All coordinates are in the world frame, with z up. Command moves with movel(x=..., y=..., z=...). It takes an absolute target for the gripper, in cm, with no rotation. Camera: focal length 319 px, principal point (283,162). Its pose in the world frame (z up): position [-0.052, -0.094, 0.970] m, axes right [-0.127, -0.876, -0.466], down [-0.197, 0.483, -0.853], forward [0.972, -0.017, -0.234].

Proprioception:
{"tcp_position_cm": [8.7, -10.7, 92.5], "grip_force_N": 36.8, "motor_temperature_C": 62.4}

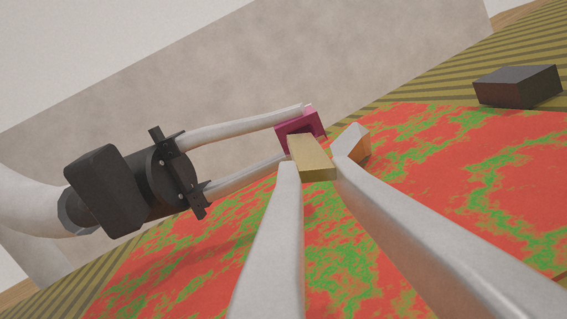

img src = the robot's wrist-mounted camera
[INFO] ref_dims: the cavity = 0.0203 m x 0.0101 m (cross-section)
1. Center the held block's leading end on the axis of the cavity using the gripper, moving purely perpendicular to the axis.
movel(x=8.7, y=-11.0, z=91.9)
